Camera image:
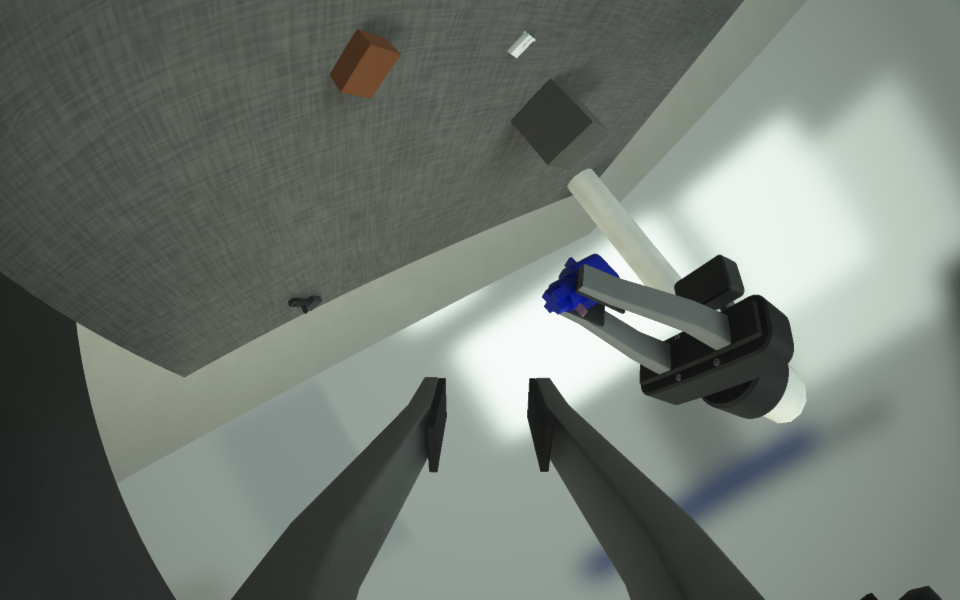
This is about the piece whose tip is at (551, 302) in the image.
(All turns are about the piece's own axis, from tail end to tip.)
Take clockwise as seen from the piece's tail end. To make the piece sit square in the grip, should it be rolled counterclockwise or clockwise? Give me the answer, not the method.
Counterclockwise
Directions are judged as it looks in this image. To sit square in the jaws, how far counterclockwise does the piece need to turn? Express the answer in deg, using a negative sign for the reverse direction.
-12
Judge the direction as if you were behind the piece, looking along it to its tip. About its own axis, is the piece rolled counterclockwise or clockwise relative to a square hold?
Clockwise
